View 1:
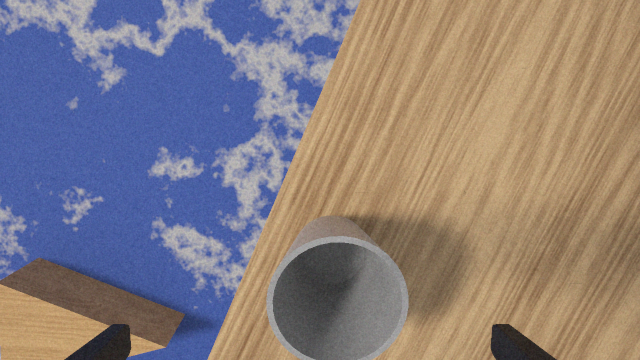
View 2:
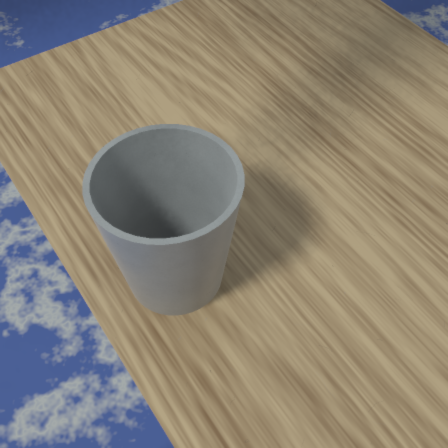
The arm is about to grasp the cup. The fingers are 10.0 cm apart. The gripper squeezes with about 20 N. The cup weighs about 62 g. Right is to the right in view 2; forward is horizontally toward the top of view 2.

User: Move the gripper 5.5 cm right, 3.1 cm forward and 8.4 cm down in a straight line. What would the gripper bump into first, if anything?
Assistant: Nothing
